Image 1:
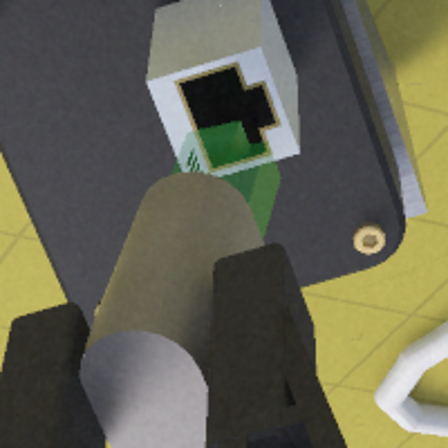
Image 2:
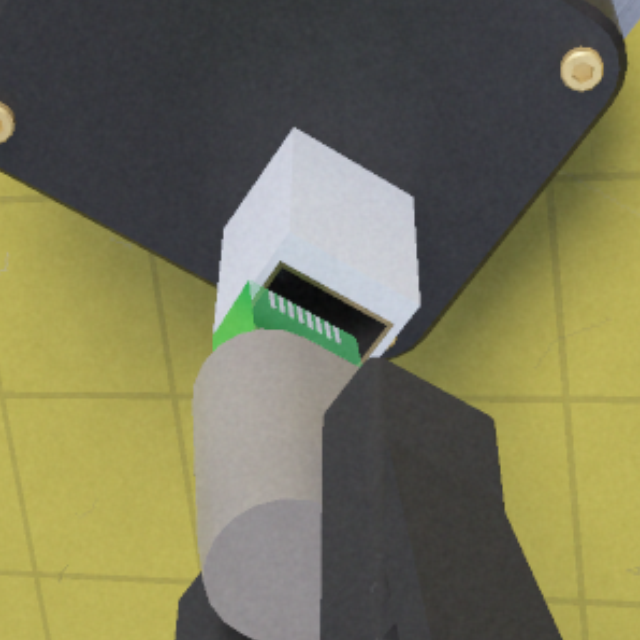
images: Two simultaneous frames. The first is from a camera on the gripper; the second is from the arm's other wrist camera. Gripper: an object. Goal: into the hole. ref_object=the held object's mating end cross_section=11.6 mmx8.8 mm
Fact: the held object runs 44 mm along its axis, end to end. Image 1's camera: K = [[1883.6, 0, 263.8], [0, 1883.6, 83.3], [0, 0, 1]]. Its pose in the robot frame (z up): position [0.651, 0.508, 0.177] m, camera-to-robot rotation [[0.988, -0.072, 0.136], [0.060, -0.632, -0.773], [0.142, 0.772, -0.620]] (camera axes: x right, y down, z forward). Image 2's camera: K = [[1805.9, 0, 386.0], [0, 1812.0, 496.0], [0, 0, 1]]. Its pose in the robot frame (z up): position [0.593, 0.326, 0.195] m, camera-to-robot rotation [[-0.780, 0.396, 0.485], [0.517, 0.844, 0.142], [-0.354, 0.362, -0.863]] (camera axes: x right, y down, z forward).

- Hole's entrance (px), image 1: (223, 117)
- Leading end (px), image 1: (230, 167)
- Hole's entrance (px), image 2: (315, 322)
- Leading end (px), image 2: (284, 336)
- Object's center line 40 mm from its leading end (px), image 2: (316, 562)
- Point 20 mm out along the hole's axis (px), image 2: (313, 446)
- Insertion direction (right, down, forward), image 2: [-0.02, -0.62, 0.79]
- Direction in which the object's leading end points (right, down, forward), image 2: [-0.11, -0.49, 0.86]
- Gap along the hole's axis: 6 mm
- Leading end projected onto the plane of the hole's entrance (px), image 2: (285, 302)
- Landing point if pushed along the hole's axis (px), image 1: (231, 144)
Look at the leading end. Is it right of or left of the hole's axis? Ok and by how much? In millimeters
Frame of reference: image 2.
Left, 3 mm
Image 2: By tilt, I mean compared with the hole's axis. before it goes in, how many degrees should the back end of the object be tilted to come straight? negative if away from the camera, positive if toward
-9°
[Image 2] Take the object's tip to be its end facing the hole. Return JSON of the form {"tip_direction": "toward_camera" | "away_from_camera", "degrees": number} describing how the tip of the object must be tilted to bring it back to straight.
{"tip_direction": "toward_camera", "degrees": 9}
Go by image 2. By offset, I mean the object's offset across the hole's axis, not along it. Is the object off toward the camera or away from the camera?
toward the camera
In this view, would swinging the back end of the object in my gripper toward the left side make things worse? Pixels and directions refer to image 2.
No
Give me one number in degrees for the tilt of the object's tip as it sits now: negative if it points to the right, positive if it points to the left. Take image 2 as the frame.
+5°
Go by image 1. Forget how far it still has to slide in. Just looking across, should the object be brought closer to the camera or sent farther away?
closer
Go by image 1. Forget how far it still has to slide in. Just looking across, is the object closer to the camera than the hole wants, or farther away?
farther away
